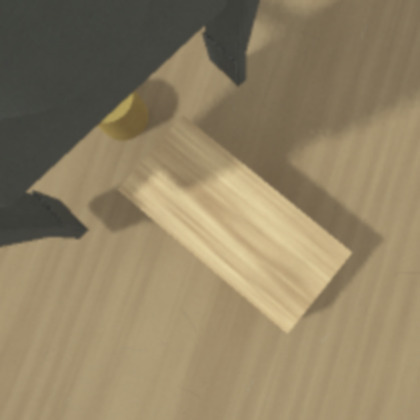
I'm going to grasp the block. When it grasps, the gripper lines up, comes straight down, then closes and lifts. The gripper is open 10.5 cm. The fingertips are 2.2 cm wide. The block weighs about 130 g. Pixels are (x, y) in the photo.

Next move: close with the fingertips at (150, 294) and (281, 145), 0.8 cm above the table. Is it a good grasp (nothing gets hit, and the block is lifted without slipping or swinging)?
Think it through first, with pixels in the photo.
Way in: clear.
The fingers overlap it by 3.8 cm from their tips.
Width at the pads: 4.5 cm
Once gripped, the pads press on it head-on.
Weight: about 130 g
Center of mass: (236, 225), 1.2 cm horizontally from the middle of where it's gripped
The pads can hold that.
Answer: Yes.
